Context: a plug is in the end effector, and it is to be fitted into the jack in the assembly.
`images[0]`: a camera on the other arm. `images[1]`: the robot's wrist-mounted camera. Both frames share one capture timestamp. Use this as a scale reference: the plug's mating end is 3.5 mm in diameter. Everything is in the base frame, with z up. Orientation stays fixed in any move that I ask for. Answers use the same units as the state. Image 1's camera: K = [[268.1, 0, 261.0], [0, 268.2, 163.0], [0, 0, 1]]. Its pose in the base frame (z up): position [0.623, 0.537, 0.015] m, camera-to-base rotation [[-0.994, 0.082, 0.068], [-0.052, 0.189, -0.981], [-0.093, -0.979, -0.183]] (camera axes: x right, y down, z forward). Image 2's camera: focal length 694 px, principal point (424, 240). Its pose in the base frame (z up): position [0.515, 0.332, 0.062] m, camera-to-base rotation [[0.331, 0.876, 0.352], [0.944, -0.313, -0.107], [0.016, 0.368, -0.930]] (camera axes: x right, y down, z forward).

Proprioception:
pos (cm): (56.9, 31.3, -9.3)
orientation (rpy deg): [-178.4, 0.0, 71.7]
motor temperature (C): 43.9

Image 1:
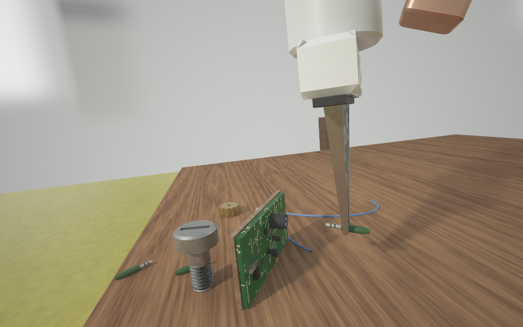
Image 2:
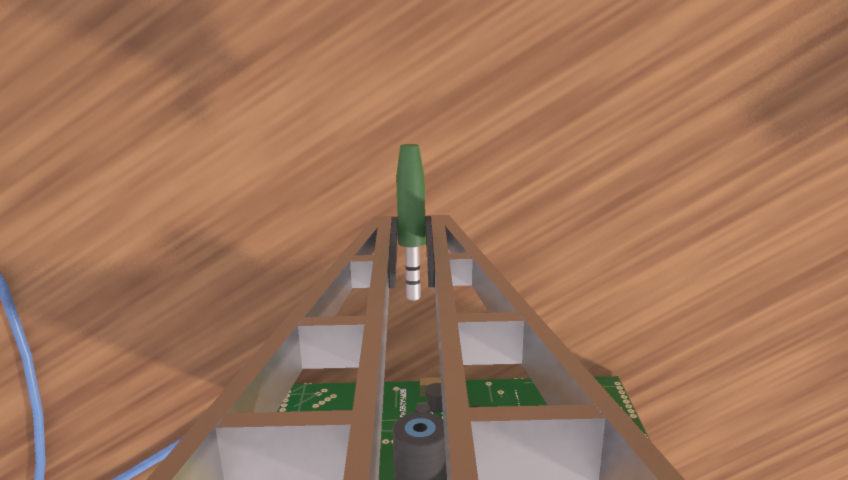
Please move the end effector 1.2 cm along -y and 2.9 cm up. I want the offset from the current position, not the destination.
(0.0, -1.2, 2.9)

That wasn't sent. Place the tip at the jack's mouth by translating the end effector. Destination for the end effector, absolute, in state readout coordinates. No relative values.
(60.4, 30.2, -9.2)
